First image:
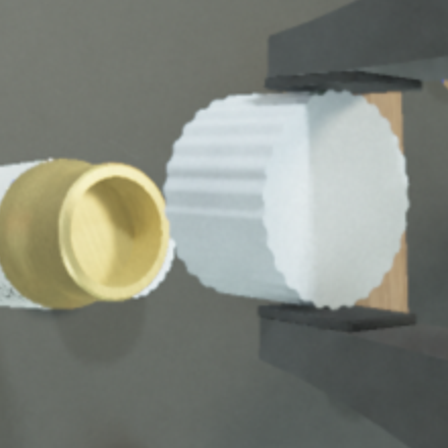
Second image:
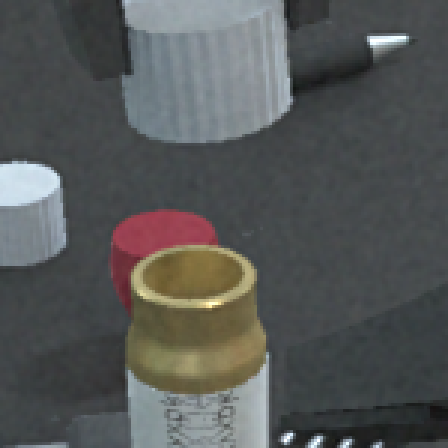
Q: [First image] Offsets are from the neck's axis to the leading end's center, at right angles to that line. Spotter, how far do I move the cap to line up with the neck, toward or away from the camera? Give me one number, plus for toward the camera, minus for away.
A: -1 mm

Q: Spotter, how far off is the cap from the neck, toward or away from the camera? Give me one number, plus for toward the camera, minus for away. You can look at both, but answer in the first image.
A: +1 mm

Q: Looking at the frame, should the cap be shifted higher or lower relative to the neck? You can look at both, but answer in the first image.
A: Lower

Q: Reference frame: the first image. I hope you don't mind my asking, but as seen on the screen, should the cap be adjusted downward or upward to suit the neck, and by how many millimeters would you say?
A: Downward, 5 mm

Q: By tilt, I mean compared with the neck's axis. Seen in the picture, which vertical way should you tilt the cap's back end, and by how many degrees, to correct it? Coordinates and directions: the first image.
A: Up, 5°
